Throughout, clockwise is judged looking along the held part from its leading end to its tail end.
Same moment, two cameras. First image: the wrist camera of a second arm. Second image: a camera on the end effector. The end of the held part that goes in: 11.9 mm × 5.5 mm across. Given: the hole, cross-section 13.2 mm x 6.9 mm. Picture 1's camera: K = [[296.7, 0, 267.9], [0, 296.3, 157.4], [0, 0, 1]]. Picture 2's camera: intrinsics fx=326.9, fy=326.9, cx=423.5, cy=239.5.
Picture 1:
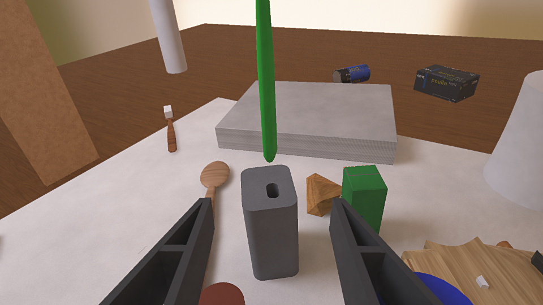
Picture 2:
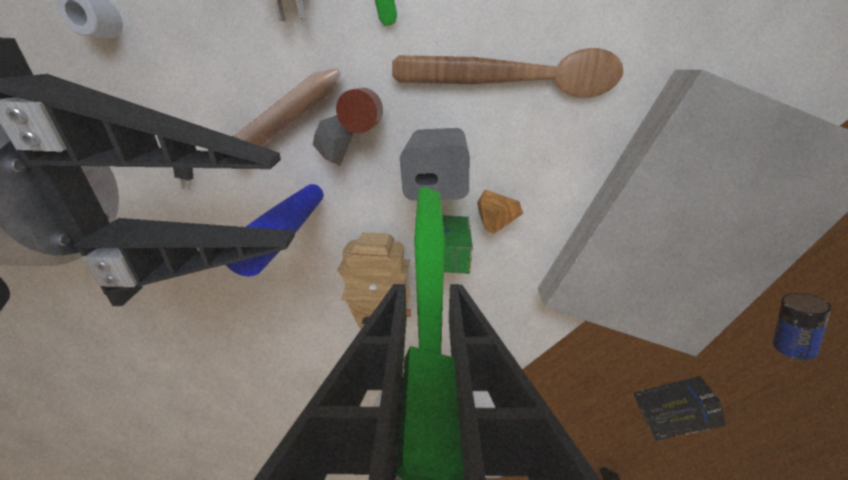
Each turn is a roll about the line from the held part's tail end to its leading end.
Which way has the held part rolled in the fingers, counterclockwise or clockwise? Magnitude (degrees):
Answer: counterclockwise, 20°
